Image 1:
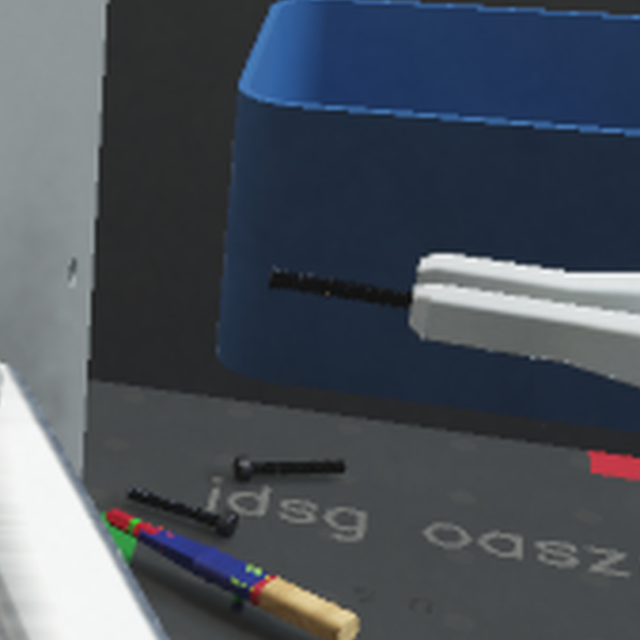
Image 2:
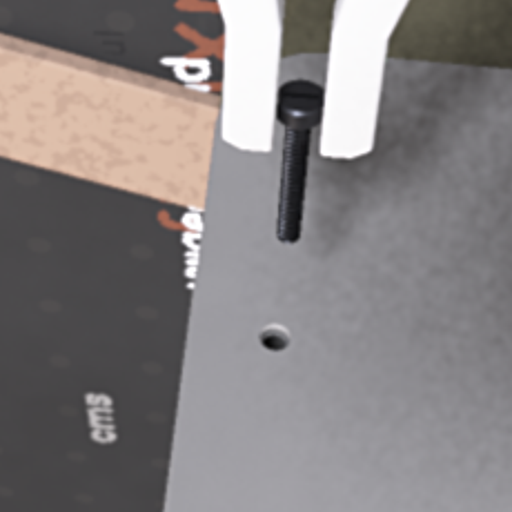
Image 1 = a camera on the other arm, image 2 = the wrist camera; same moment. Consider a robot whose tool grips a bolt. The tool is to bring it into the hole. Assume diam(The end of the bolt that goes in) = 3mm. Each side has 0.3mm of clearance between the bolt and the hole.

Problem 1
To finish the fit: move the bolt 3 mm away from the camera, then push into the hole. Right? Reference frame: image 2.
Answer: Yes. It's already straight, so go ahead.

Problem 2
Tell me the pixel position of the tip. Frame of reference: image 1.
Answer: (270, 278)

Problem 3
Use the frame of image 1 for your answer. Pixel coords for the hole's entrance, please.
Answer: (73, 273)

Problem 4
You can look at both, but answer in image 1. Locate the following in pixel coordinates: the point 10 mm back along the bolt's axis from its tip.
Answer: (349, 290)

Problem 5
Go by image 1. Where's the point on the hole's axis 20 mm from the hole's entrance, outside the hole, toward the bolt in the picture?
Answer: (218, 294)

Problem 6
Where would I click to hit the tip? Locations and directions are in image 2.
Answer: (288, 235)

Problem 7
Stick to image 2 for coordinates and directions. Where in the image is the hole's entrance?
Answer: (275, 337)

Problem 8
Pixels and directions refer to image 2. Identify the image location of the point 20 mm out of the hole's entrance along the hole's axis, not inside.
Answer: (287, 247)

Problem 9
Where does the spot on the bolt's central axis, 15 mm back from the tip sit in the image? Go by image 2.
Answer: (296, 149)

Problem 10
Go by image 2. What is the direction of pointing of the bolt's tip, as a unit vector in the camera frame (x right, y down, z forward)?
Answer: [0.01, 0.64, 0.77]

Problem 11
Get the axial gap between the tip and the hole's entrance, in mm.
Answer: 27

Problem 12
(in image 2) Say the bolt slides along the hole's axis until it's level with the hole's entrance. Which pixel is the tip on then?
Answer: (272, 358)

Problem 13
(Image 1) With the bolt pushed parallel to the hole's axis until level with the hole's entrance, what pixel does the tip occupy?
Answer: (74, 250)

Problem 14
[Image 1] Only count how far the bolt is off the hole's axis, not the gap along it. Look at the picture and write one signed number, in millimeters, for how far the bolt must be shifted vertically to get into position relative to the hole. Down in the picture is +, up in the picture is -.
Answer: +3 mm

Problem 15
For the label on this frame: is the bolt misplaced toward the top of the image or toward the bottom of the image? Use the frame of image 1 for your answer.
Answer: Top

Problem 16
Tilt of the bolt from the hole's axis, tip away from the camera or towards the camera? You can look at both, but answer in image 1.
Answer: Towards
